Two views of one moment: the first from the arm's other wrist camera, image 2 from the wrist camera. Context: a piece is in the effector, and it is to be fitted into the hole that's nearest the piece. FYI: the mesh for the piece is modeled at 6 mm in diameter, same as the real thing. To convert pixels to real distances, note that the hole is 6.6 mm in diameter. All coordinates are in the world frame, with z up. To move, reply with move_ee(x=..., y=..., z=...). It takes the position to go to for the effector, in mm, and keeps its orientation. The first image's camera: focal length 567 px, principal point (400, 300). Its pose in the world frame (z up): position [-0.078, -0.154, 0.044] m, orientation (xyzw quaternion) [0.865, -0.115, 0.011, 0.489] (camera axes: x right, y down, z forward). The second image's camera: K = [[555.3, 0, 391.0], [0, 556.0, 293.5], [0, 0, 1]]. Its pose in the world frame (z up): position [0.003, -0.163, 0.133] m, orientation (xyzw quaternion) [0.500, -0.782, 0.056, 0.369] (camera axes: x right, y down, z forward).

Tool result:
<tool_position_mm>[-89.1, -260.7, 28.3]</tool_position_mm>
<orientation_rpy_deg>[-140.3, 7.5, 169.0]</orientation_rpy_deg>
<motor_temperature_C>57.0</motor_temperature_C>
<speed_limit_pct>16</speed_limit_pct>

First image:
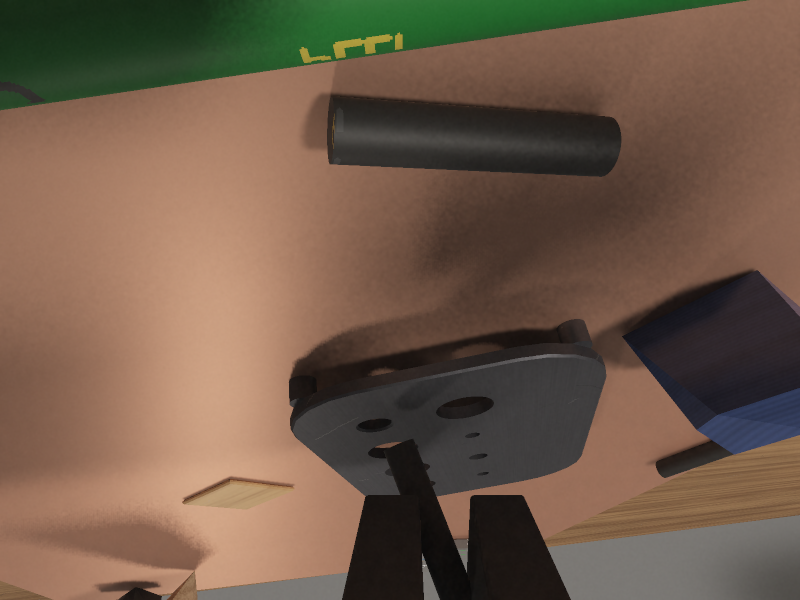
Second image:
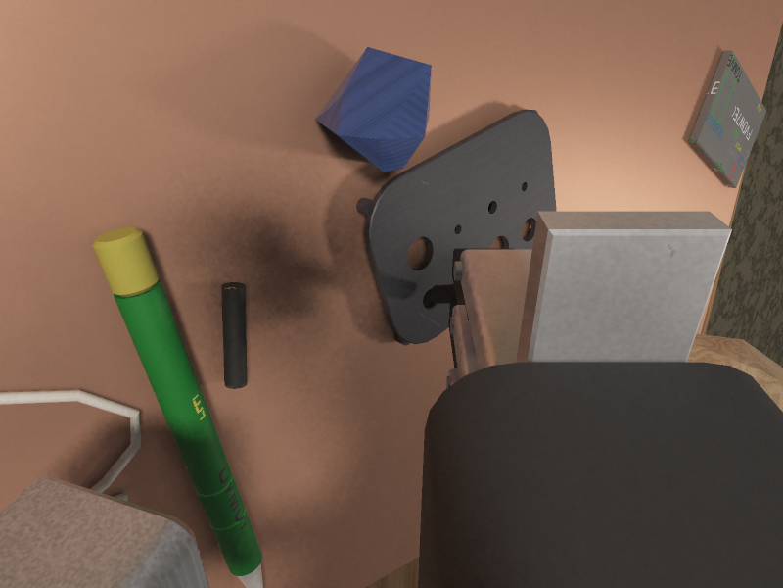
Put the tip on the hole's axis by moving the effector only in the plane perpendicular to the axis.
move_ee(x=-93.3, y=-261.8, z=28.3)
